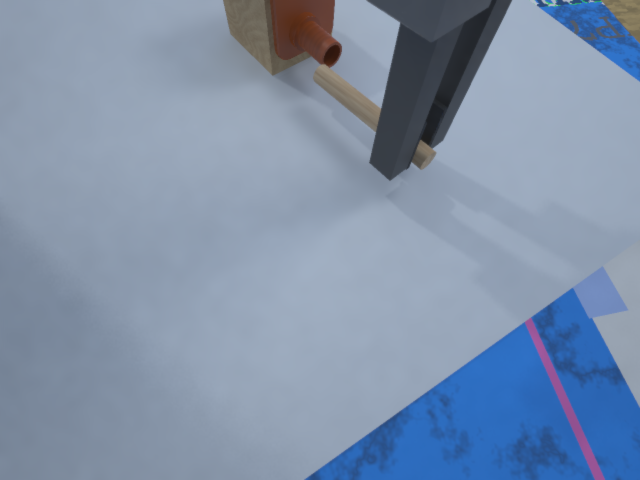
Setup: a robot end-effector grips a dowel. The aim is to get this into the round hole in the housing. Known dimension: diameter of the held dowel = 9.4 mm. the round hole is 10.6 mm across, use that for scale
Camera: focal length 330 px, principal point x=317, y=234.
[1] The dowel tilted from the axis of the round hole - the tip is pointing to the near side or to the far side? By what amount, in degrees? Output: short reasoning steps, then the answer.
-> If it were straight, the dowel would be seen about 54° from end-on
It's seen about 53° from end-on
Its back end leans 54 - 53 = 1° to the near side, so its tip points to the far side
So: far side, 1°
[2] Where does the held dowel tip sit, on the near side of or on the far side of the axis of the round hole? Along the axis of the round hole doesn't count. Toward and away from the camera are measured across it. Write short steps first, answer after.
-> Tip at x=320, y=73, round hole at x=331, y=55
Gap along the axis ≈ 2.9 mm
Pushed straight in, it lands at x=316, y=70
Its miss has a component of 3.6 px to the near side
Scale that way ≈ 1.26 px/mm
Offset = 3.6 / 1.26 = 2.9 mm
So: near side
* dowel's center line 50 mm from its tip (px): x=392, y=132
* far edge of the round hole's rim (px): x=336, y=60
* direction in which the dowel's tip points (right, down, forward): [-0.65, -0.69, 0.33]
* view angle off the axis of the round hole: 53°
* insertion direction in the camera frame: [-0.62, -0.72, 0.32]
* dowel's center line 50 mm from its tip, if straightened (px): x=389, y=136
